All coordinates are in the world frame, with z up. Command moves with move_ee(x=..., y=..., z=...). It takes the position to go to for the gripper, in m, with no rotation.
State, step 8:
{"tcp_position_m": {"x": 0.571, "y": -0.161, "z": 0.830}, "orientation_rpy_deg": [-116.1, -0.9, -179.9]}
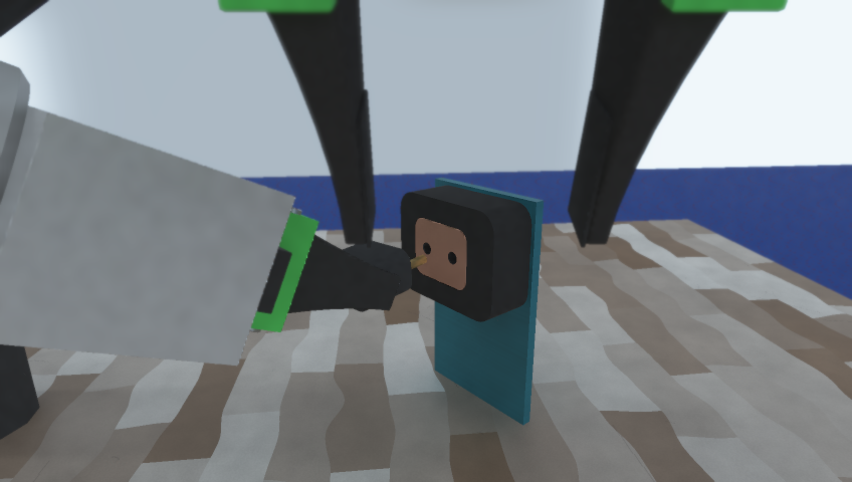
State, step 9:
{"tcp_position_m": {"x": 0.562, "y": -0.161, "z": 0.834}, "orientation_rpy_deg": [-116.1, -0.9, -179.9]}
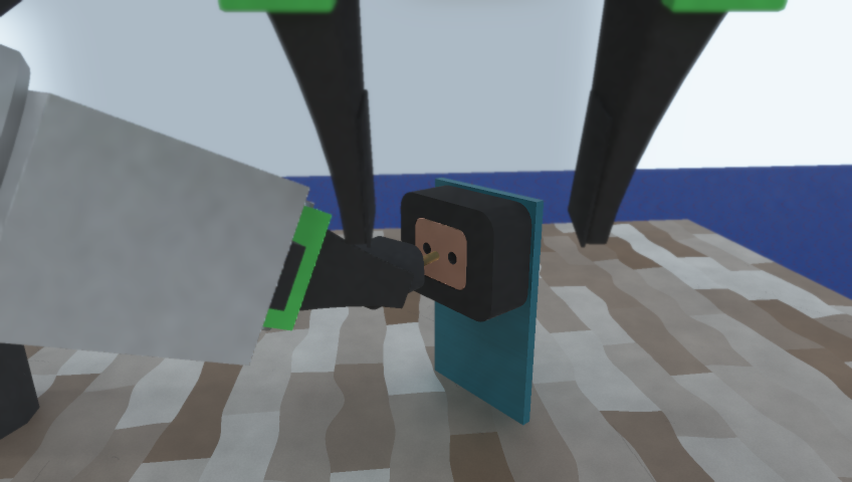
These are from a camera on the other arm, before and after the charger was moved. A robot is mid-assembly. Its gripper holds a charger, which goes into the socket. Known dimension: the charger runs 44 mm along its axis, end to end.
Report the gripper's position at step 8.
{"x": 0.571, "y": -0.161, "z": 0.830}
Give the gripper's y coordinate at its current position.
-0.161 m
